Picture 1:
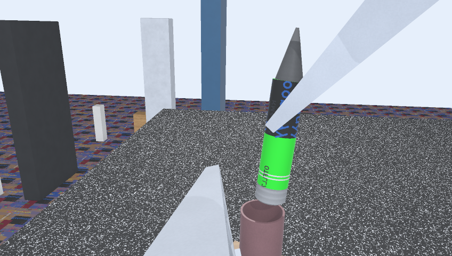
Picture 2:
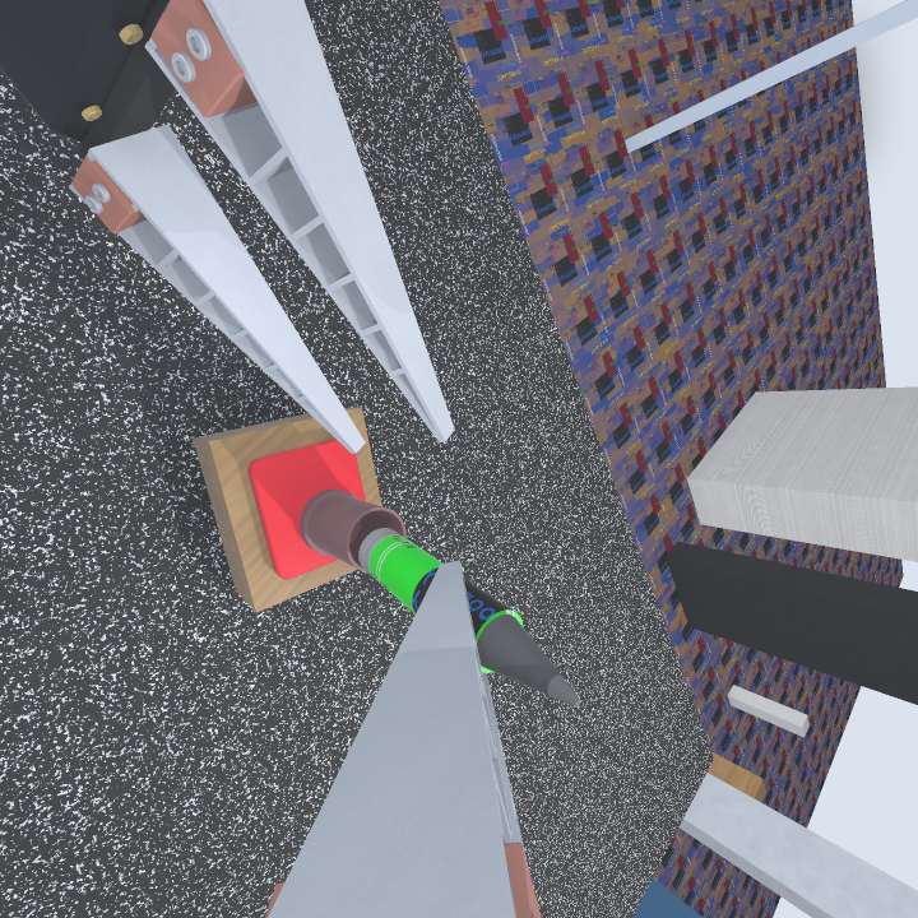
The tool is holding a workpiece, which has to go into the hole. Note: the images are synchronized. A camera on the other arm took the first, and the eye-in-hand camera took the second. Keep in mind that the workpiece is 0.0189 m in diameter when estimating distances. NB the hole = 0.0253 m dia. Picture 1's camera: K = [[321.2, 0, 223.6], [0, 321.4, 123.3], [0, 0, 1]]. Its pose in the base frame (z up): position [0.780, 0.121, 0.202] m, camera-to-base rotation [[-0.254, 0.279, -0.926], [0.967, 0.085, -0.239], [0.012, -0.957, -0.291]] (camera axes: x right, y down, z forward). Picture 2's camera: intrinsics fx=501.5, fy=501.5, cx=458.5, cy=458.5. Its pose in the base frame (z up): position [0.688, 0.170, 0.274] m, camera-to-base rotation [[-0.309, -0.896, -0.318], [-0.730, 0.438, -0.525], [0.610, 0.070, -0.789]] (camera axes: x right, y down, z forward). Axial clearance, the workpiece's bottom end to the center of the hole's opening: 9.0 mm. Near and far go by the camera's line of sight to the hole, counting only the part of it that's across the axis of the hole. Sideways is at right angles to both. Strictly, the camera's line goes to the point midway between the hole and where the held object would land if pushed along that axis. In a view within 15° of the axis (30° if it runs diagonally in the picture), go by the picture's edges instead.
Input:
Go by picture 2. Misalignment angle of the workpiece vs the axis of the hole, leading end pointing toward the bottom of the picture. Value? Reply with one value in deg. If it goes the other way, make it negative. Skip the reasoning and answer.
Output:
-8
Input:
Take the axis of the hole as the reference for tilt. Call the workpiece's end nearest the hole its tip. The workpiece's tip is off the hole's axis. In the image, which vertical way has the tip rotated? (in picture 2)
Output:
Up
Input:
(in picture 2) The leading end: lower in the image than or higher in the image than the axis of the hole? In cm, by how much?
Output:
0.31 cm lower
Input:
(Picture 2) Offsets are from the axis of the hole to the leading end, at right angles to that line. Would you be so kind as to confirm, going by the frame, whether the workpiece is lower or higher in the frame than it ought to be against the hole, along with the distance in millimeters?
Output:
Lower, 3.1 mm
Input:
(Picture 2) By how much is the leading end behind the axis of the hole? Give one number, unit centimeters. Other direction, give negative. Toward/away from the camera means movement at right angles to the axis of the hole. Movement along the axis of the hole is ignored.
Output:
-0.28
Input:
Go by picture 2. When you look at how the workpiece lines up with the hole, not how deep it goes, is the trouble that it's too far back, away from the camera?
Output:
No
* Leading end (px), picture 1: (269, 199)
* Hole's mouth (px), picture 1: (262, 210)
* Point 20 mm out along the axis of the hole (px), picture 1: (264, 182)
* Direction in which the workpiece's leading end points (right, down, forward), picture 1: [-0.12, 0.97, 0.20]
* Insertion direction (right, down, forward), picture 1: [-0.01, 0.96, 0.29]
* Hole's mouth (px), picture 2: (377, 540)
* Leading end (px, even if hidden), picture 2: (379, 549)
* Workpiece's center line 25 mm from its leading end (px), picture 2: (411, 574)
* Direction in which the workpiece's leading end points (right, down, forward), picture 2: [-0.58, -0.21, 0.79]
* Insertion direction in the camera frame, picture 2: [-0.61, -0.07, 0.79]
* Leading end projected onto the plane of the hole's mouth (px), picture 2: (369, 545)
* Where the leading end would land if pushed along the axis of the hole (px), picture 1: (269, 211)
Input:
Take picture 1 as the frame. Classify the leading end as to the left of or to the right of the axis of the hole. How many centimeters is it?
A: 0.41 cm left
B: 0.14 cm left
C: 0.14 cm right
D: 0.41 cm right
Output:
D
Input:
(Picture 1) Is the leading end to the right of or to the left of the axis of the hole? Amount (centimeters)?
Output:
0.41 cm right
